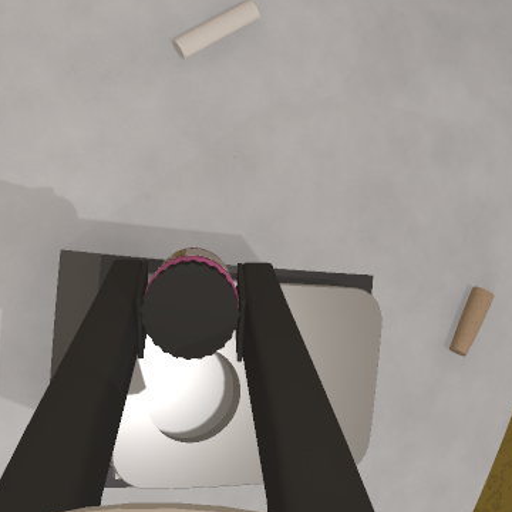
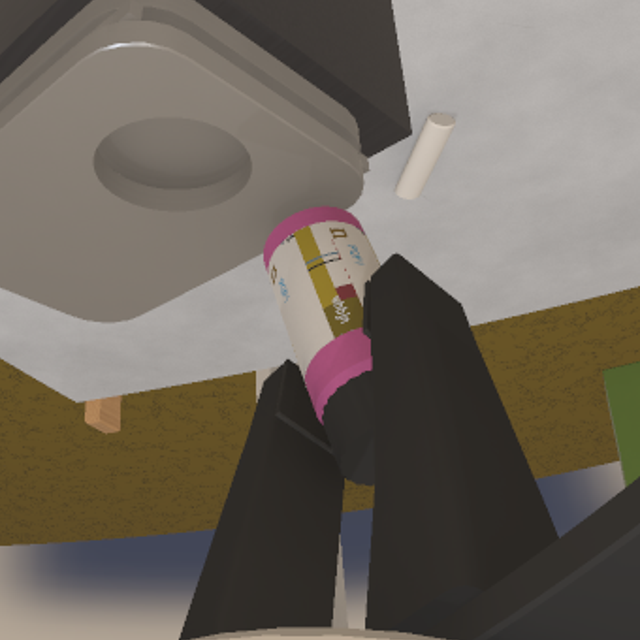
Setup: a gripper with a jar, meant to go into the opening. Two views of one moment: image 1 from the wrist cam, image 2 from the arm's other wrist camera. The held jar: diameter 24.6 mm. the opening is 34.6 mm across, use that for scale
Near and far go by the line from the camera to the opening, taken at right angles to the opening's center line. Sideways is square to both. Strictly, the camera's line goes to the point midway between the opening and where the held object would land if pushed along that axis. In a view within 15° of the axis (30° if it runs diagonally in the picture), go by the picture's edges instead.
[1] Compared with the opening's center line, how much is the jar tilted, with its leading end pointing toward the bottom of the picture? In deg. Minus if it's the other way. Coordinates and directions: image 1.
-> -11
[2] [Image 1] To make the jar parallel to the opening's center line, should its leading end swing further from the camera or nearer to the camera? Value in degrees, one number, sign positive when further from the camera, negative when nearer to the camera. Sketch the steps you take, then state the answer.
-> Leading end at (193, 284)
50 mm back along its center line: (191, 305)
If it were straight, that would be at (258, 295)
The difference has a component of 53.9 px nearer to the camera
At about 3.58 px/mm, that's 53.9 / 3.58 = 15.1 mm
Its rear end leans asin(15.1 / 50) = 18° that way, so its leading end points further from the camera
Final answer: -18
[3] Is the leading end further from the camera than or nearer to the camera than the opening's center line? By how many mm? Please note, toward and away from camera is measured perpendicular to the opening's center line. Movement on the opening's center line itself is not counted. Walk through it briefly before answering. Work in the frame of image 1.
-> Image 1: leading end at (193, 284), opening at (194, 395)
Image 2: leading end at (311, 241), opening at (172, 168)
Let g be the gap along the axis, d the offset away from image 1's camera, and s the offset downward in image 1
s ≈ -34.9 mm
In image 1 it looks -20.5 mm out along the axis: 0.41 g + 0.9 d + 0.17 s = -20.5
In image 2 it looks 15.9 mm out along the axis: 0.81 g + 0.3 d - 0.5 s = 15.9
Solving: g = 4.9 mm, d = -18.4 mm
Final answer: nearer, 18.4 mm
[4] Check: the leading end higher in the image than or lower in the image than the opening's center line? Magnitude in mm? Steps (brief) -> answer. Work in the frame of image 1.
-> Leading end at (193, 284), opening at (194, 395)
Gap along the axis ≈ 4.8 mm
Pushed straight in, it lands at (188, 283)
Its miss has a component of 101.5 px toward the top of the picture
Scale that way ≈ 2.91 px/mm
Offset = 101.5 / 2.91 = 34.9 mm
Final answer: higher, 34.9 mm
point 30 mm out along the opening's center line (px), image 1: (228, 417)
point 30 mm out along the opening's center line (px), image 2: (167, 291)
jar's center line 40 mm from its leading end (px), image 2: (363, 367)
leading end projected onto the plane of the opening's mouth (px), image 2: (310, 224)
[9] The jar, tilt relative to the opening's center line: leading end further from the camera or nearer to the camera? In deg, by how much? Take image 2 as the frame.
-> further, 18°
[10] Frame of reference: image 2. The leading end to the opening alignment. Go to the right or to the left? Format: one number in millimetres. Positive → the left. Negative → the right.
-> 31.3
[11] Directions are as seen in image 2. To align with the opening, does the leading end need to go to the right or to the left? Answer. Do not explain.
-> left
